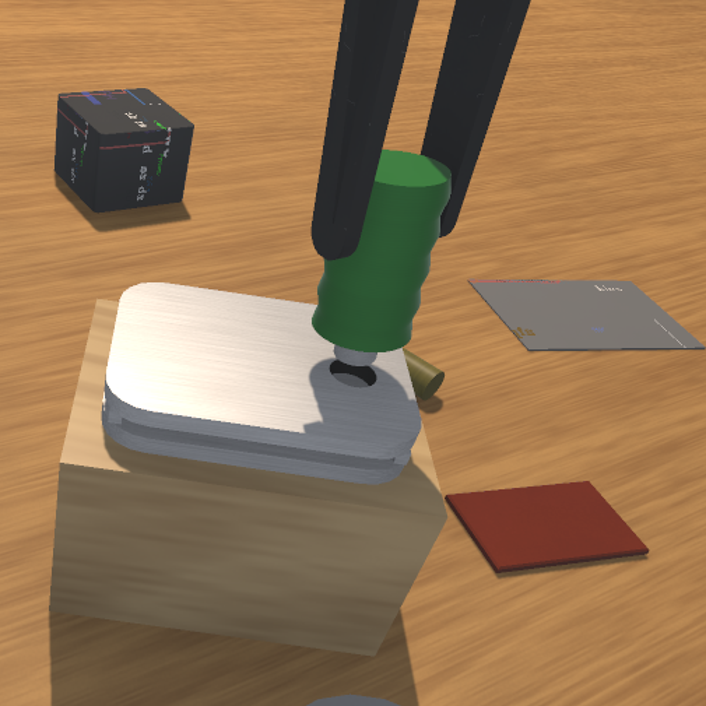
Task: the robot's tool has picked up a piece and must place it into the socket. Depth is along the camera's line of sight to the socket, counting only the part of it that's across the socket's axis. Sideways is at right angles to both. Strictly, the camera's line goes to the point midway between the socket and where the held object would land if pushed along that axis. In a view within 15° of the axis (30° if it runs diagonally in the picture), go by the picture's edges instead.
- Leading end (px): [354, 355]
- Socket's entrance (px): [353, 372]
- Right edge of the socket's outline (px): [376, 380]
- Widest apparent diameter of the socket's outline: 49 px
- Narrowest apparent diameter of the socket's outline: 26 px
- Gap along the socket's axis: 4.2 mm
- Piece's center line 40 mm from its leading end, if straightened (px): [411, 195]
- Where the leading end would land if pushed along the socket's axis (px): [349, 369]
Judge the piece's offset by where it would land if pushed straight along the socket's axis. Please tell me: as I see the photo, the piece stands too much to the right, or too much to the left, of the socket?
Too much to the left
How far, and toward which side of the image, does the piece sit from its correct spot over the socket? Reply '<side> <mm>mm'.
left 1.0mm
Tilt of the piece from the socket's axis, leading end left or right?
Right
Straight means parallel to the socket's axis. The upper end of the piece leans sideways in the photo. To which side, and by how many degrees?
Left, 6°
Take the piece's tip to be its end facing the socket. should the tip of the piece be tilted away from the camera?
yes
